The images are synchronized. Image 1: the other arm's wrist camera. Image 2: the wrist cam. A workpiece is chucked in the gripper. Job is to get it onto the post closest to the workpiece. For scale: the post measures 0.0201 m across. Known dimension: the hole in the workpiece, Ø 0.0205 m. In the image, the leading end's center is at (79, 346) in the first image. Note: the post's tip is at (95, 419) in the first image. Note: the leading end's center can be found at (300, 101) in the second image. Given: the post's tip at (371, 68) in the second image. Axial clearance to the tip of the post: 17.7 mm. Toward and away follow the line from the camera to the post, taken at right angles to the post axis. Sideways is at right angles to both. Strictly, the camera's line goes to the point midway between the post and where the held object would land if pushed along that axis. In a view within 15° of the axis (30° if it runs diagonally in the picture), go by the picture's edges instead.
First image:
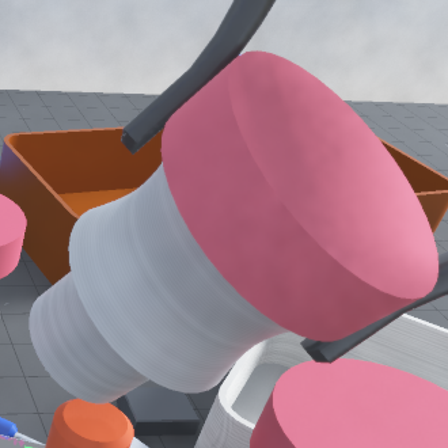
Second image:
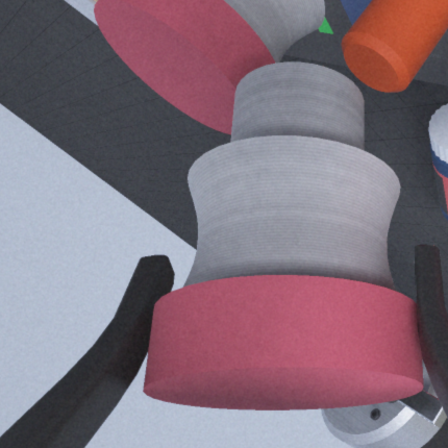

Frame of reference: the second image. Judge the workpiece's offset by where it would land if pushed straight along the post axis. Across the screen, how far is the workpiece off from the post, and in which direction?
8.8 mm to the left

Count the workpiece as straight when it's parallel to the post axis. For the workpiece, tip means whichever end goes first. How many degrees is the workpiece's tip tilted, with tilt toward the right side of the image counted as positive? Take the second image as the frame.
-28°

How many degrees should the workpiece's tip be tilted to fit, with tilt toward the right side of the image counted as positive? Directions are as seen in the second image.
28°
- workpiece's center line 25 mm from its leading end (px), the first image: (155, 293)
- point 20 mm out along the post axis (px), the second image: (328, 127)
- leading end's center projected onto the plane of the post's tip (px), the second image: (339, 51)
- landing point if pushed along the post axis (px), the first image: (64, 400)

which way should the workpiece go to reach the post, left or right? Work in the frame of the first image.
right
